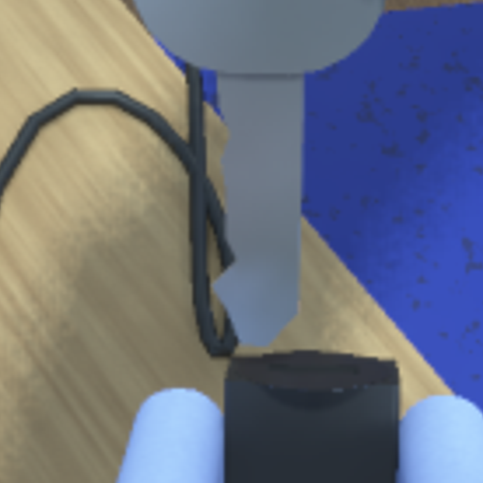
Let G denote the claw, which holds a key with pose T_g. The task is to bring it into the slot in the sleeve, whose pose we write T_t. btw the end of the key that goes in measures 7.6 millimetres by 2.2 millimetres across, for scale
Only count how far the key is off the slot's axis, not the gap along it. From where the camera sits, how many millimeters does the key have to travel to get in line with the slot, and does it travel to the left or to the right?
5.2 mm, to the right
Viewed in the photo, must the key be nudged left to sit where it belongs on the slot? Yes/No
No
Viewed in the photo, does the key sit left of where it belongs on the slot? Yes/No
Yes
